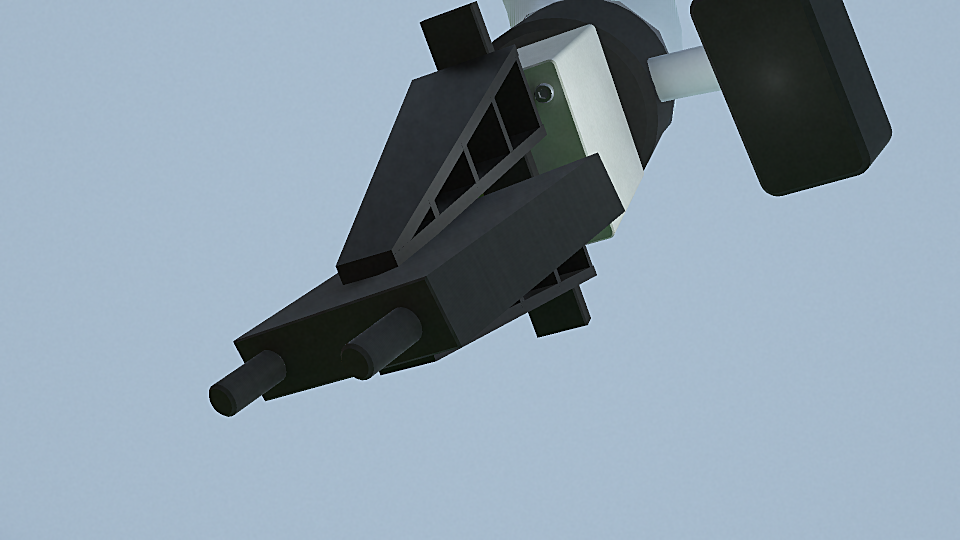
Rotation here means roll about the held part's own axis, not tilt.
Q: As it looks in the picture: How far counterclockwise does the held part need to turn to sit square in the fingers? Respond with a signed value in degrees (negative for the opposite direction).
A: -7
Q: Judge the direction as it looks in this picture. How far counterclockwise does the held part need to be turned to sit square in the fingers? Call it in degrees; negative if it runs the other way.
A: -7
